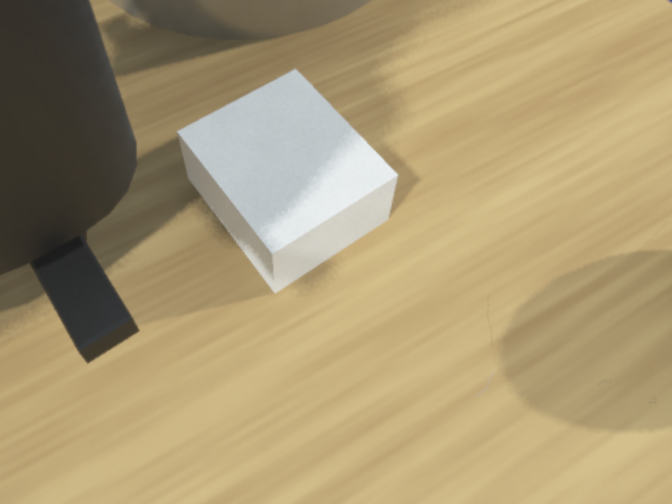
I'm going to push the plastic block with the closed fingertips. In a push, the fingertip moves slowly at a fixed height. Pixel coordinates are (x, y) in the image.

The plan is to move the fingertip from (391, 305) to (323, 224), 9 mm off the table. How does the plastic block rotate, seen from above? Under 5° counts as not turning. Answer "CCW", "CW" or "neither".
neither
